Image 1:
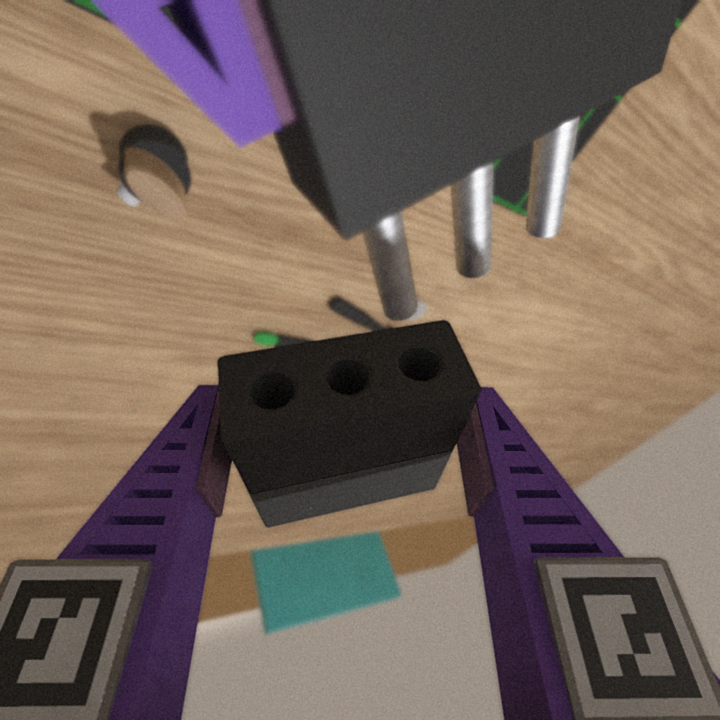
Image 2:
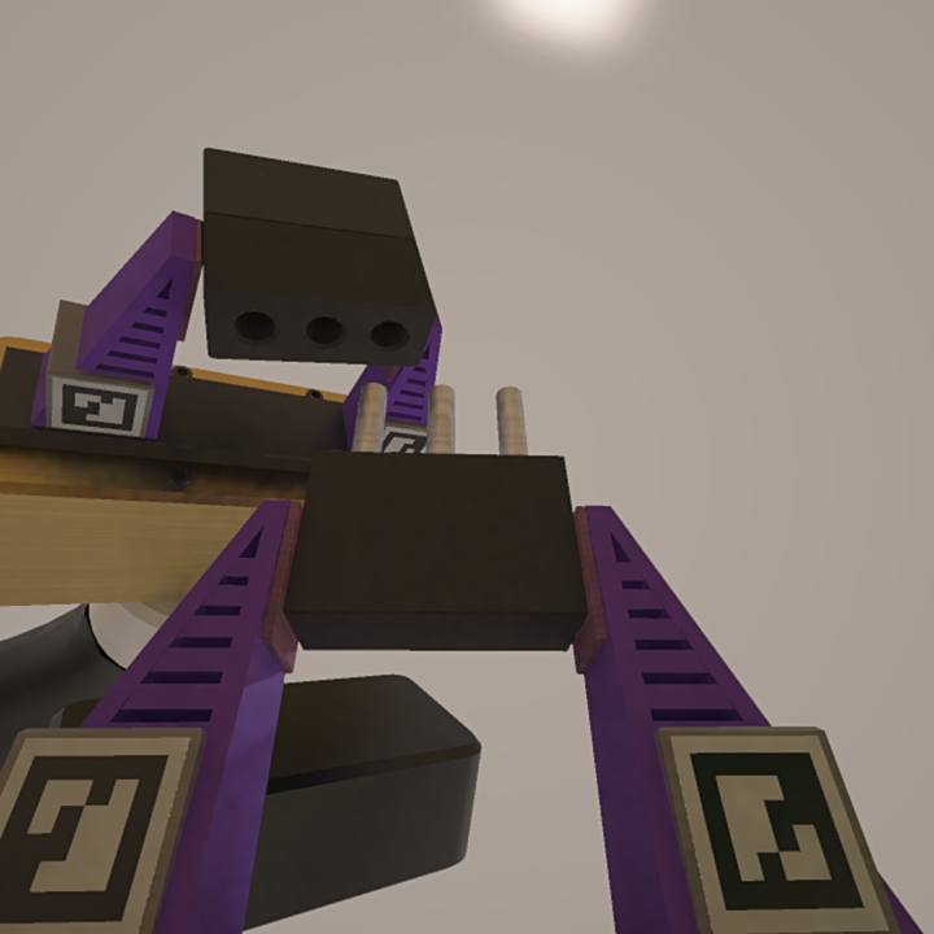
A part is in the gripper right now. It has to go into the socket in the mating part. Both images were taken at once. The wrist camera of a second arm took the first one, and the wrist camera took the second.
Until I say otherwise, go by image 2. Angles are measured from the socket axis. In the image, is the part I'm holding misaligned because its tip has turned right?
Yes
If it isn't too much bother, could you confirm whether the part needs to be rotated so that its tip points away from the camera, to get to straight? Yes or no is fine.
No
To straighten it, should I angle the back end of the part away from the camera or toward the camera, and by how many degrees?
Away from the camera, 7.8 degrees
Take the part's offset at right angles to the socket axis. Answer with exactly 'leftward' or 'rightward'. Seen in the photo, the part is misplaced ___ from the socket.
rightward
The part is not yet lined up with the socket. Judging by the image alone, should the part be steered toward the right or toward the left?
Toward the left
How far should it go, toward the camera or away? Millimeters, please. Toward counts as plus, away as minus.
+3.2 mm
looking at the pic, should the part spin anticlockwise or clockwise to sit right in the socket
clockwise
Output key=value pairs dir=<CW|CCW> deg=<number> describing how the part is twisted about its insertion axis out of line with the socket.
dir=CCW deg=14.6
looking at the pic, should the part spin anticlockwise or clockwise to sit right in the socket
clockwise
